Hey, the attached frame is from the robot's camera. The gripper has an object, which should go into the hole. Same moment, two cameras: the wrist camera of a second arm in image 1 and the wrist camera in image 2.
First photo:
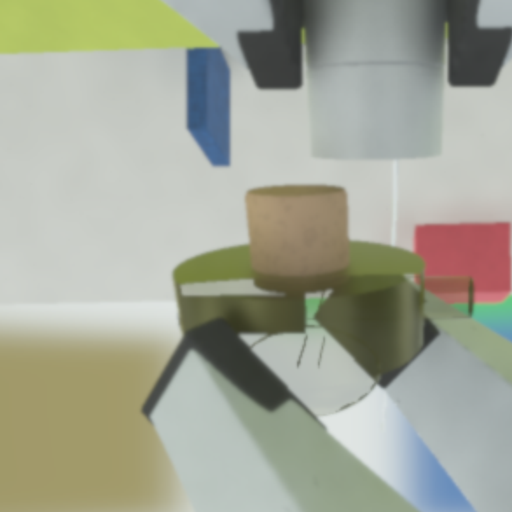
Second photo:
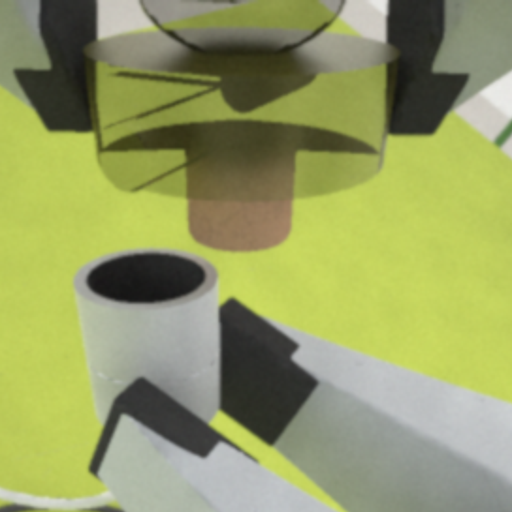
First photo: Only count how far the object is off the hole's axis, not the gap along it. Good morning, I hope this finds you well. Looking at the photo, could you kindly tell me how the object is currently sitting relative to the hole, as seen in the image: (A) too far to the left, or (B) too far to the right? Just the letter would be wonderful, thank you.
A
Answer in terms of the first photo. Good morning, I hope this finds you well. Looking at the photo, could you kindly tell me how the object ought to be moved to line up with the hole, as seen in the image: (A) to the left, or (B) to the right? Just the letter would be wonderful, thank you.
B
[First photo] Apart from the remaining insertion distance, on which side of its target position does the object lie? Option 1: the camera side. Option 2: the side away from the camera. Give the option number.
1
